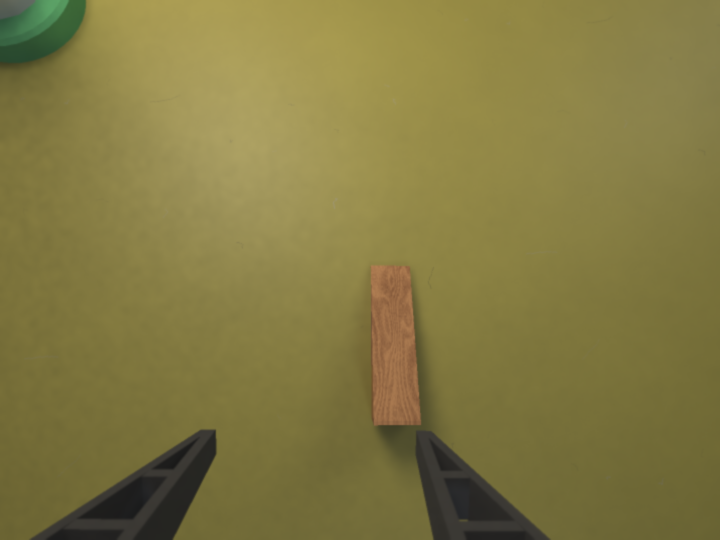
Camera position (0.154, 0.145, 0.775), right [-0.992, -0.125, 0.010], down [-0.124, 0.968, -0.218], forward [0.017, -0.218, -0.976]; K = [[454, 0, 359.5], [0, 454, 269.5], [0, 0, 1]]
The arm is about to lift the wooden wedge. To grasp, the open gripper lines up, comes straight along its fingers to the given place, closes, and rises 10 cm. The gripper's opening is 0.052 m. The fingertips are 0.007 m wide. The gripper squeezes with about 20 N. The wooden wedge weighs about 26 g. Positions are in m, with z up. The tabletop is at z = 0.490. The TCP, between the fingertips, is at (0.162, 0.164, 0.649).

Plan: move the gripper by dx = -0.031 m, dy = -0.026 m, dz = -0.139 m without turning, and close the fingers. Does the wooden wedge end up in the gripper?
Yes.

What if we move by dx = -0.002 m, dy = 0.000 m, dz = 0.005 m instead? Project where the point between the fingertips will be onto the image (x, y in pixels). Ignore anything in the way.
(322, 446)

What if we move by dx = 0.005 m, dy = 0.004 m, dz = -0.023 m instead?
(303, 441)

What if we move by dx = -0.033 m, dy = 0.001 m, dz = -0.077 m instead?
(407, 427)

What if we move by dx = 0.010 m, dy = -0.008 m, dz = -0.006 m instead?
(287, 403)
